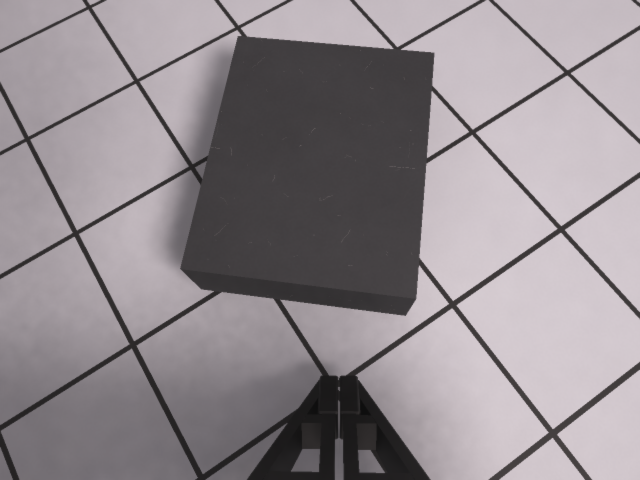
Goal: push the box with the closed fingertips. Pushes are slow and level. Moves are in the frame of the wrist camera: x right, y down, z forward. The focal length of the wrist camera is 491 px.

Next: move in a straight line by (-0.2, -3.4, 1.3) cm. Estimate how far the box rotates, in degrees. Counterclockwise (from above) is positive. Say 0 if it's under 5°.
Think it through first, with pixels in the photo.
The push goes from (338, 387) to (329, 264).
In the photo, it goes mostly up.
The center of mass is at (318, 170).
The push's line passes through the center of mass.
Pushing up, through the center of mass, slides it with almost no turn.
Answer: 0

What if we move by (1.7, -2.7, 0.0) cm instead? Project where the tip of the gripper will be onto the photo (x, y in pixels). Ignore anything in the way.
(399, 292)
